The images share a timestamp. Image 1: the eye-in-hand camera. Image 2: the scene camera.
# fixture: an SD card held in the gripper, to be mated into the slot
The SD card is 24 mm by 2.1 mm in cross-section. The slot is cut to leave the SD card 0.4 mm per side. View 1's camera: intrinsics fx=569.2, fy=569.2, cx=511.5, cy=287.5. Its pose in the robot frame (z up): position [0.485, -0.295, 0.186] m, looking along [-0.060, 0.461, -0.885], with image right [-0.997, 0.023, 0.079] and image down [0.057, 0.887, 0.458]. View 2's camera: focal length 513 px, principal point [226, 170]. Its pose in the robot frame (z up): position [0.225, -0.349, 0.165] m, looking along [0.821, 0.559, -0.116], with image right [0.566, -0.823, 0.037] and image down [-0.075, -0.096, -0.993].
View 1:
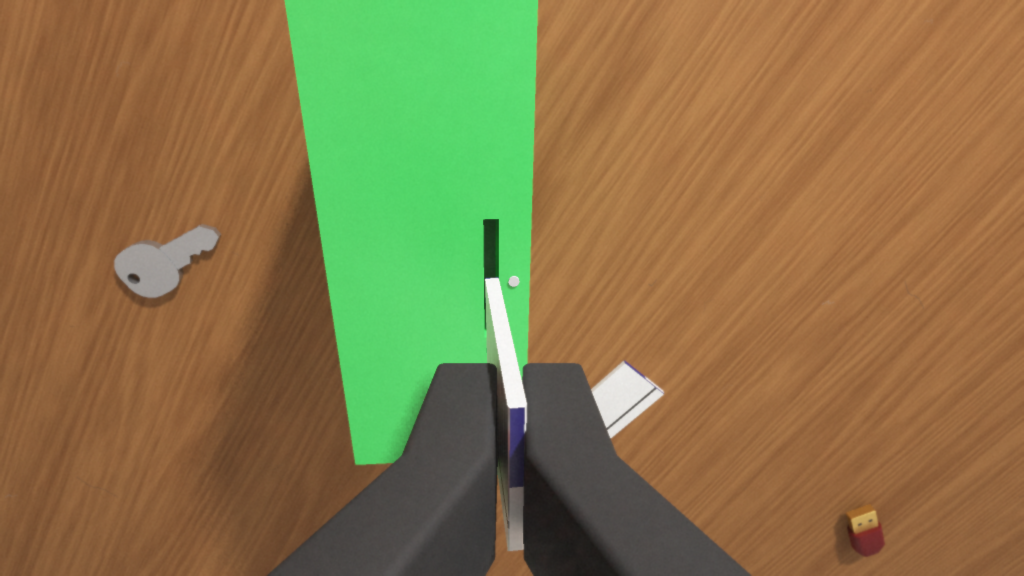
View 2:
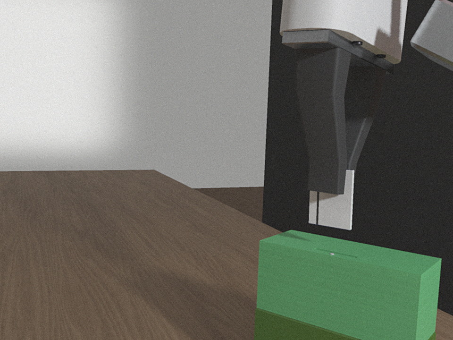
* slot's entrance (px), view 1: [491, 281]
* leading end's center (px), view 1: [492, 340]
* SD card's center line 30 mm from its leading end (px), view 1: [514, 472]
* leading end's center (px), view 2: [329, 226]
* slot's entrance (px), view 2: [335, 252]
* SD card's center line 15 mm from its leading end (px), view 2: [330, 199]
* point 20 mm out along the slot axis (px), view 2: [337, 216]
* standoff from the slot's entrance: 13.5 mm
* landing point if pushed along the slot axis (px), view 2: [328, 250]
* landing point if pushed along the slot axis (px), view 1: [489, 302]

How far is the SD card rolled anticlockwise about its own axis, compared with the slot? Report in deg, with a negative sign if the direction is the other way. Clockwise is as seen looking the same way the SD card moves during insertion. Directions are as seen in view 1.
0

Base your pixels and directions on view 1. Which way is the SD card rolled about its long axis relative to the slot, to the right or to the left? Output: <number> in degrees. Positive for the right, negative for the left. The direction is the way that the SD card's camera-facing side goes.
0

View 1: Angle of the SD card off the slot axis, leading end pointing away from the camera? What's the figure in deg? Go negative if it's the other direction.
0

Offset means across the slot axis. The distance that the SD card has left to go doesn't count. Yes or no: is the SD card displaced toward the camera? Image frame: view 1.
No

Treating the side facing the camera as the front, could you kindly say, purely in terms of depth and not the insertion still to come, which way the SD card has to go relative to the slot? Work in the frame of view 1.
Toward the front

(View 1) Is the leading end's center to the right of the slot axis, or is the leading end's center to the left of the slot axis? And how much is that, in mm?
left, 0.8 mm

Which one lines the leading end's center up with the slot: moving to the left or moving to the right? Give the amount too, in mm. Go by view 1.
right, 0.8 mm

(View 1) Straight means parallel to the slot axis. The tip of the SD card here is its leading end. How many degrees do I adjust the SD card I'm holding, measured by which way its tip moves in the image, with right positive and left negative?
2°

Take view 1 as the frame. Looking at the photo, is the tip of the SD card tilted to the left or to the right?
To the left.
